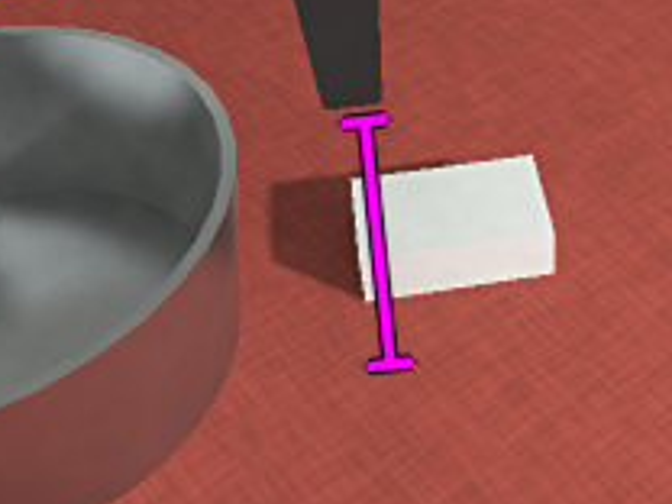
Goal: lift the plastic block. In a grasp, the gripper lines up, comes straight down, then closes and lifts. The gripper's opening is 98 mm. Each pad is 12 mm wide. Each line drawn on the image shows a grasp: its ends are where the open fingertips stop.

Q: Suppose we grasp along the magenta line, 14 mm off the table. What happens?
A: It's held firmly, and lifts cleanly.
